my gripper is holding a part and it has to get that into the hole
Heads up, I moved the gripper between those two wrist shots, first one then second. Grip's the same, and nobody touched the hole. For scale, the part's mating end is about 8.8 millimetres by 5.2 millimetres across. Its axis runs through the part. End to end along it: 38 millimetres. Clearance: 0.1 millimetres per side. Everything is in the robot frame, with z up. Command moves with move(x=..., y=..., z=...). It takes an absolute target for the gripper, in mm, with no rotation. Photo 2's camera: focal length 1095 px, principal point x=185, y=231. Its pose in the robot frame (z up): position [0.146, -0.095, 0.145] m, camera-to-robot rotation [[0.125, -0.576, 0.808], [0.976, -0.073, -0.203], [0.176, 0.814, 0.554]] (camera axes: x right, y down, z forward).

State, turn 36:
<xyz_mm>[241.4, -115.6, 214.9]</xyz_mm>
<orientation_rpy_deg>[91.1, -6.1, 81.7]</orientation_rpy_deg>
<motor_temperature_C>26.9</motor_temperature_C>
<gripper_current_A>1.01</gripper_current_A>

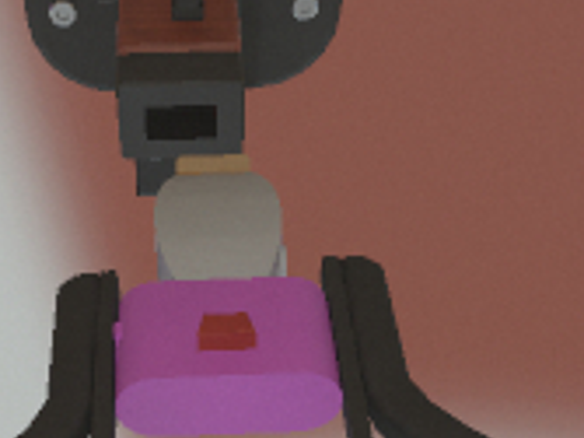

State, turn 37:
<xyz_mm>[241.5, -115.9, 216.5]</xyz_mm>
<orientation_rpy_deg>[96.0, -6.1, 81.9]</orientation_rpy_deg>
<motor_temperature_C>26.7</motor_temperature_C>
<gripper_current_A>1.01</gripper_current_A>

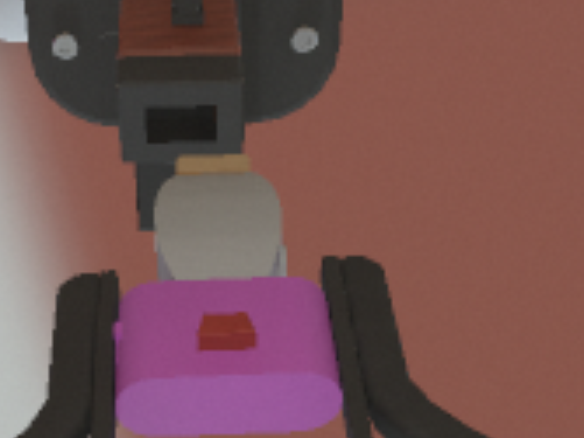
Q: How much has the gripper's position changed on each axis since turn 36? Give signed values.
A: [0.1, -0.3, 1.6]

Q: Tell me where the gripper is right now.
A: [241.5, -115.9, 216.5]

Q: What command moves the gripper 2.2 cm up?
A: move(x=241.5, y=-115.9, z=238.5)

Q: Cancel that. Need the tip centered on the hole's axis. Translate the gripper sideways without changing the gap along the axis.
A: move(x=240.7, y=-119.0, z=212.8)
